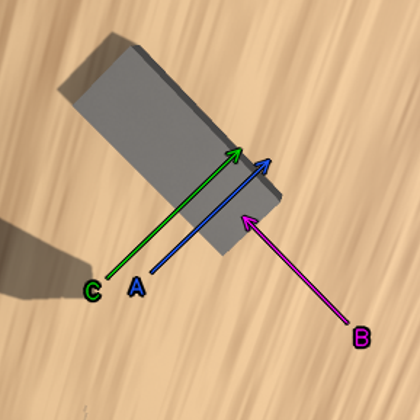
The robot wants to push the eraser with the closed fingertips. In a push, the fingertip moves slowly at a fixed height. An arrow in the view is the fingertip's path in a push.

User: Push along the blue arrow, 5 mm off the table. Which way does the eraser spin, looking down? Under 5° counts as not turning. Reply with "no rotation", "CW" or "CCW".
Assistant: CCW
